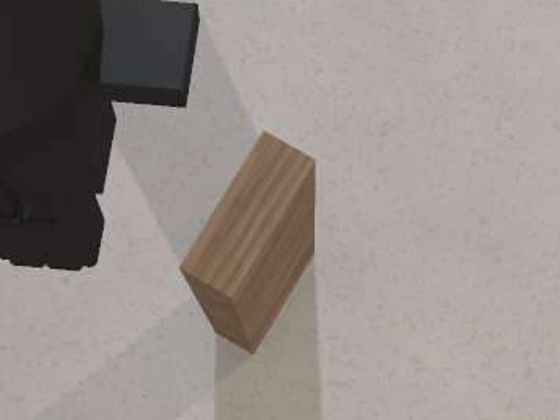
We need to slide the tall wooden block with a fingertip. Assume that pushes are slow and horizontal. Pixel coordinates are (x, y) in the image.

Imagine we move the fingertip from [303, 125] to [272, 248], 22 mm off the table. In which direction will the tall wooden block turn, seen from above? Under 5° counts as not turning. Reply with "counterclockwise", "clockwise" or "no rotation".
no rotation
